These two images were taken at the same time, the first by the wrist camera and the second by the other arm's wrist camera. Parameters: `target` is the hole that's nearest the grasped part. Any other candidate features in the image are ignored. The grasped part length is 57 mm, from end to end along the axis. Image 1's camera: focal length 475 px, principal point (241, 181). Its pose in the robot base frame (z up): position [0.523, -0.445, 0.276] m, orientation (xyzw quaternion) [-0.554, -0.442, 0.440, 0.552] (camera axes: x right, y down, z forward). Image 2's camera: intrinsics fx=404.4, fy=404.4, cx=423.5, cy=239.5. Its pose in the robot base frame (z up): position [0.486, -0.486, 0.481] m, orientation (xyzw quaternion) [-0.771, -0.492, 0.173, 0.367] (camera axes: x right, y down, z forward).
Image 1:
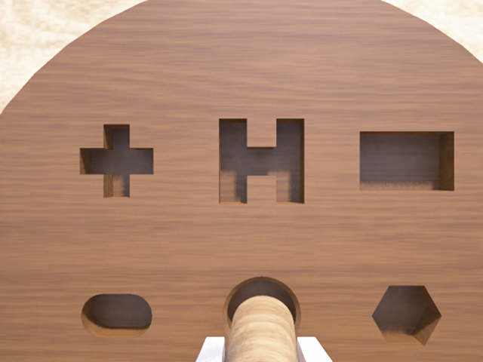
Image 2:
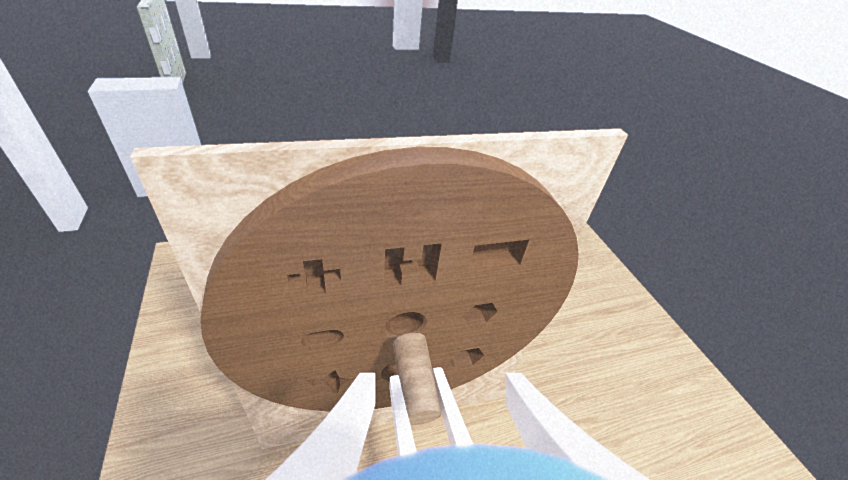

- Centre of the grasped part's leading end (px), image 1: (262, 325)
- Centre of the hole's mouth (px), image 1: (261, 316)
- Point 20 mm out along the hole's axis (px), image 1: (263, 330)
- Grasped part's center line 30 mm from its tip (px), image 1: (261, 359)
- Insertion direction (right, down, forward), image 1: [0.00, 0.00, 1.00]
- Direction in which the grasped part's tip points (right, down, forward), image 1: [0.06, -0.09, 0.99]
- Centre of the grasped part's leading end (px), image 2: (409, 341)
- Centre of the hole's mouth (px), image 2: (405, 325)
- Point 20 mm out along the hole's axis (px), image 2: (411, 347)
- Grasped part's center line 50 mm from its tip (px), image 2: (421, 407)
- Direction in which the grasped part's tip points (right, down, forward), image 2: [-0.18, -0.74, 0.65]
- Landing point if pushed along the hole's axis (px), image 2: (405, 325)
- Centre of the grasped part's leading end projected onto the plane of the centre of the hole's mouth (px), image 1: (261, 315)

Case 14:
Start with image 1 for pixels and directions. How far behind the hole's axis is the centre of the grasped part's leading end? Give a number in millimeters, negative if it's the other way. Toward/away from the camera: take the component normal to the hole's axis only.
0

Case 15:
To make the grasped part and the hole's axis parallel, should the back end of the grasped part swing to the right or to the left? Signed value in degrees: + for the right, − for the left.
4

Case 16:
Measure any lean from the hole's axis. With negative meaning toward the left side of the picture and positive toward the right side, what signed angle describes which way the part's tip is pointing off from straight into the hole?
+4°

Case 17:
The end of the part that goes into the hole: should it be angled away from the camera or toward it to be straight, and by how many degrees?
Away from the camera, 4°

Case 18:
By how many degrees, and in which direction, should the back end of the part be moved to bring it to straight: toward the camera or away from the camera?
4°, toward the camera

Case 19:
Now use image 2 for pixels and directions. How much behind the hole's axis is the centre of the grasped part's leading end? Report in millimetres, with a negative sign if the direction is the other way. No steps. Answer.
0

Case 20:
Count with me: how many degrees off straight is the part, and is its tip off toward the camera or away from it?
4 degrees, toward the camera.

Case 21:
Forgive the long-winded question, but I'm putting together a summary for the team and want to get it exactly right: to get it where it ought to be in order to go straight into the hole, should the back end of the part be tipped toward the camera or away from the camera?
Toward
